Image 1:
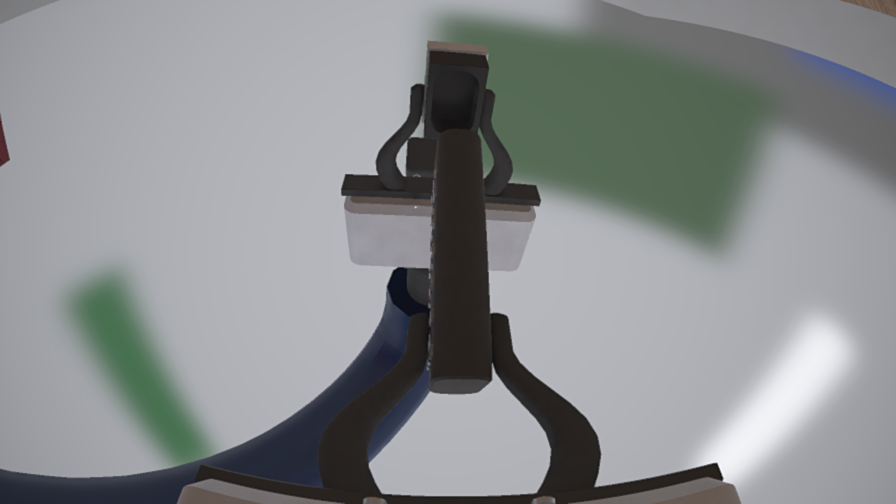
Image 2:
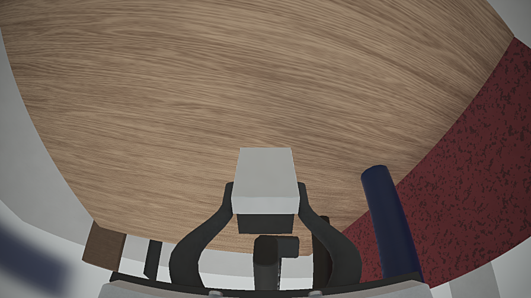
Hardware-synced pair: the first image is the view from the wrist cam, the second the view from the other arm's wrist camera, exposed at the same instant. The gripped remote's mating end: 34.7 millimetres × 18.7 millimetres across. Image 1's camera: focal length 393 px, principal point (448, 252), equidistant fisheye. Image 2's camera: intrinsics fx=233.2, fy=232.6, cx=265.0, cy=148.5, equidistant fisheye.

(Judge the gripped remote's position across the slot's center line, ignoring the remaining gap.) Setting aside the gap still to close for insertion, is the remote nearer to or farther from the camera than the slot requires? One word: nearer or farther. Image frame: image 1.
farther
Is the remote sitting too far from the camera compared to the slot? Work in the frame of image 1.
Yes
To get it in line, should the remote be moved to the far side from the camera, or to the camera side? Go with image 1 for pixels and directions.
To the camera side, 2.5 mm.
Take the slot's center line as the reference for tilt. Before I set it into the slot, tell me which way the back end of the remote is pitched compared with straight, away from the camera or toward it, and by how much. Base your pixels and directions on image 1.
Away from the camera by 11°
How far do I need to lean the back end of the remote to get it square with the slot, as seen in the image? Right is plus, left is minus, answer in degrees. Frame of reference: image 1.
3°
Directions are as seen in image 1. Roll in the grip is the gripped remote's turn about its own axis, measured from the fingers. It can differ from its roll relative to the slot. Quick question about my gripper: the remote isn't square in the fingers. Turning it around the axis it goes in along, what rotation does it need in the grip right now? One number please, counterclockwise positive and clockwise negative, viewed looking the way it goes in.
7°
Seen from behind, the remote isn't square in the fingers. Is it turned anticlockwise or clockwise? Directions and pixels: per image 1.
clockwise
